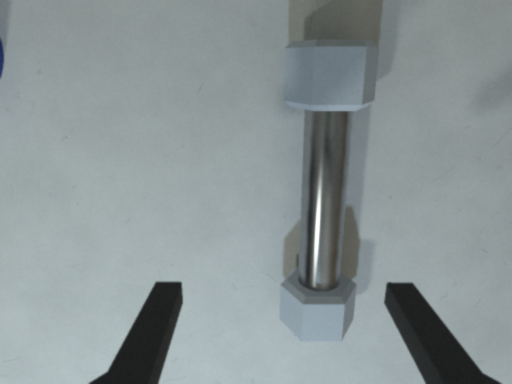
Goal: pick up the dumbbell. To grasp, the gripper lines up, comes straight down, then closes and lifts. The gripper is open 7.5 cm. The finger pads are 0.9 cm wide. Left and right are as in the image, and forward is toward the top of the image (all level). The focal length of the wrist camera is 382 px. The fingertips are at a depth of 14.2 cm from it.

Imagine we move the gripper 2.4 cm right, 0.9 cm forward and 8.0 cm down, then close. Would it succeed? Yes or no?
Yes

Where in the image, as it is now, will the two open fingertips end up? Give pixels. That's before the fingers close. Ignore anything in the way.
(250, 196) and (384, 196)
